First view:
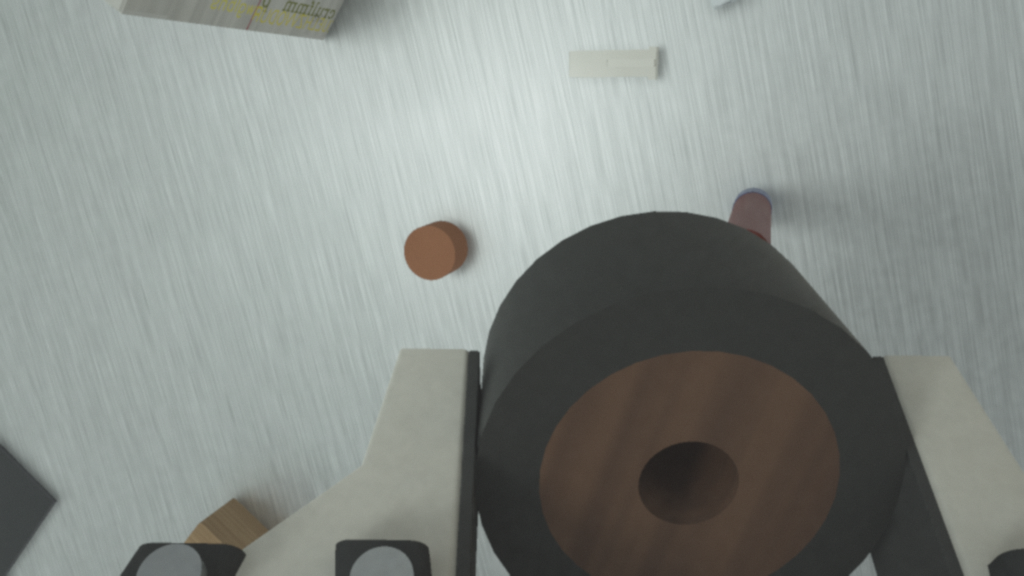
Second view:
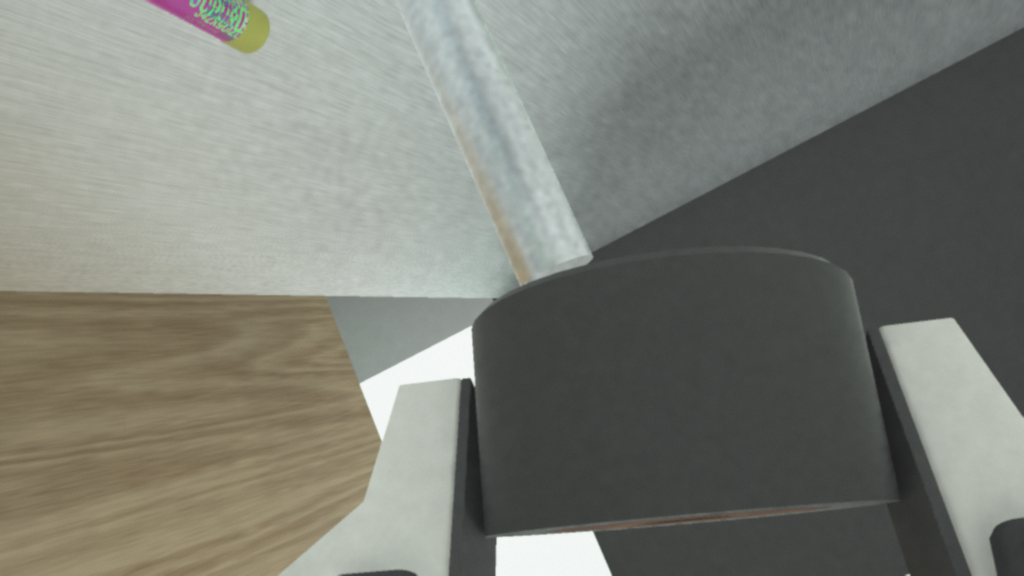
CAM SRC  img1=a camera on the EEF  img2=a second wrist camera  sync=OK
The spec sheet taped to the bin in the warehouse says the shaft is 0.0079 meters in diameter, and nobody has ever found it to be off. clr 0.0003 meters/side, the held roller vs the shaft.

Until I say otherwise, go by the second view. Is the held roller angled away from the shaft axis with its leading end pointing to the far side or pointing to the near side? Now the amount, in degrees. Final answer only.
far side, 10°
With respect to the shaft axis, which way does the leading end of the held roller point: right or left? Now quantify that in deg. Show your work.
Leading end at (655,310)
20 mm back along its center line: (684,519)
If it were straight, that would be at (745,502)
The difference has a component of 63.1 px left
At about 10.84 px/mm, that's 63.1 / 10.84 = 5.8 mm
Its rear end leans asin(5.8 / 20) = 17° that way, so its leading end points right
So: right, 17°
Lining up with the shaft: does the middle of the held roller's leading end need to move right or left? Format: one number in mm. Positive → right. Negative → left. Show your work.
Leading end at (655,310), shaft at (557,272)
Gap along the axis ≈ 7.6 mm
Pushed straight on, it lands at (623,242)
Its miss has a component of 72.5 px right
Scale that way ≈ 9.94 px/mm
Offset = 72.5 / 9.94 = 7.3 mm
So: -7.3
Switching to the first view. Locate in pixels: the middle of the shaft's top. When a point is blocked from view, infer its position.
(725,357)
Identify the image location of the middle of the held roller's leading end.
(652,370)
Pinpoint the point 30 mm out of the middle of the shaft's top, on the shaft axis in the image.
(706,467)
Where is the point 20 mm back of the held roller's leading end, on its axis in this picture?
(688,483)
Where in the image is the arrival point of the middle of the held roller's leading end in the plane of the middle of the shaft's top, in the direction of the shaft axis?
(661,350)
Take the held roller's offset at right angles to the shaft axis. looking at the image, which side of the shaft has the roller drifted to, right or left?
left
